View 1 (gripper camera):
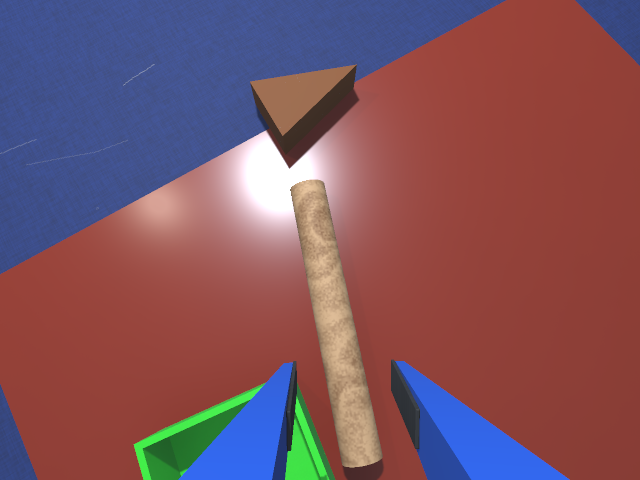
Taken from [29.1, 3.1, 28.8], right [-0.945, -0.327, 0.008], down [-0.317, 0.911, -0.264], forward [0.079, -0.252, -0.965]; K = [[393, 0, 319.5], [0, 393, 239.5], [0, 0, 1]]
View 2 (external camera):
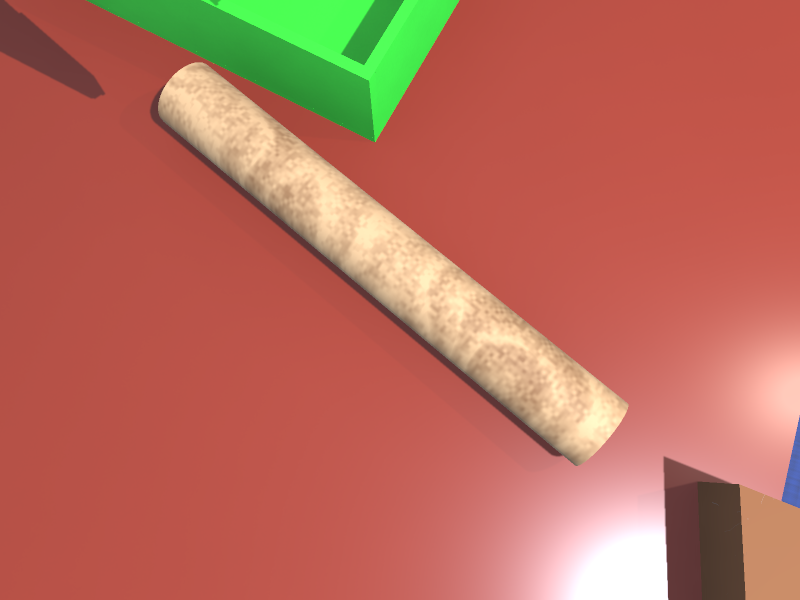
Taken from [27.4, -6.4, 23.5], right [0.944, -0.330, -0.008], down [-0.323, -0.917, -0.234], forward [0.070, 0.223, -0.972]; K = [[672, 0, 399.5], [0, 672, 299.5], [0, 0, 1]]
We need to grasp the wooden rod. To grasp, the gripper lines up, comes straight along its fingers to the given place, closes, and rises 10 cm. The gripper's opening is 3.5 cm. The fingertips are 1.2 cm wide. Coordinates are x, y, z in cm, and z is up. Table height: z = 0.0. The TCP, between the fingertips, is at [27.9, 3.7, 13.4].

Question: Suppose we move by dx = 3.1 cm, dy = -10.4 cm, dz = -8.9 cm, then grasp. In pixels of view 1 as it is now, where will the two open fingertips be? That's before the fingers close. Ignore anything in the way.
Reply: [313, 194] and [365, 193]

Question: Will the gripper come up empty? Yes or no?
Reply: Yes
